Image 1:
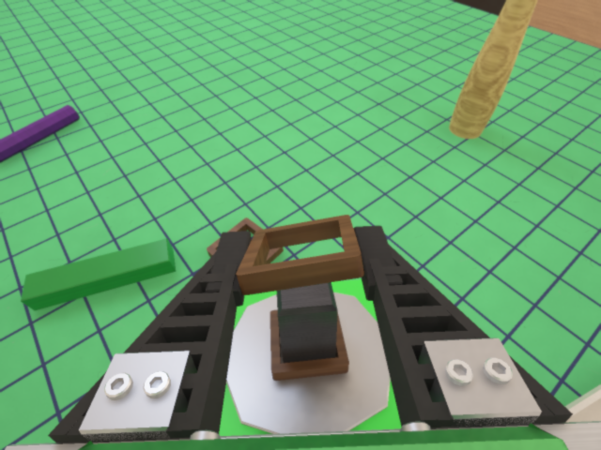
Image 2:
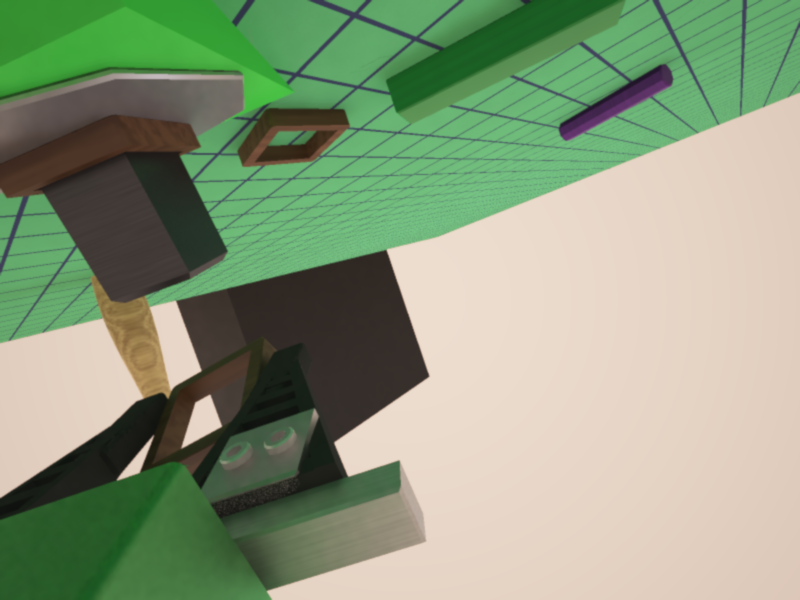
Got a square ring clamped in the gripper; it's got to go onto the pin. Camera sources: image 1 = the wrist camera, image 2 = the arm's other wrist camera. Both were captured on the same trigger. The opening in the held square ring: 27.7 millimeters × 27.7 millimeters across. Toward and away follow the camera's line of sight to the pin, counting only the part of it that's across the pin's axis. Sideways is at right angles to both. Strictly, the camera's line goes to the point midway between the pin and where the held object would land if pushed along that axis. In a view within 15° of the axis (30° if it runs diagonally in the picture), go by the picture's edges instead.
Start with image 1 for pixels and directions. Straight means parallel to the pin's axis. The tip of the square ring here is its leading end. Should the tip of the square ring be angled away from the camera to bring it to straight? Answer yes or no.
yes

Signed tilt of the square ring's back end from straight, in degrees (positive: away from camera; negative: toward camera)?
+16°

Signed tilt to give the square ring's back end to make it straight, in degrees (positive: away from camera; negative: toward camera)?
-16°

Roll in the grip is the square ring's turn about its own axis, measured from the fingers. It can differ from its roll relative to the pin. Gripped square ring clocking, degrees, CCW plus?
-3°

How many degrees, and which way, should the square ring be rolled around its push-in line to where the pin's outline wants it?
6° counterclockwise.

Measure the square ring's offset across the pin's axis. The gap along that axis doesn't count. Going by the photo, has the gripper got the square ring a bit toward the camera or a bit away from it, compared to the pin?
A bit toward the camera, 18.4 mm.

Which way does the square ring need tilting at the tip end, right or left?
Left

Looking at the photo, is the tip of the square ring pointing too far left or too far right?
It's pointing too far right.

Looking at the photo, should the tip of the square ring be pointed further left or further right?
It should be pointed further left.
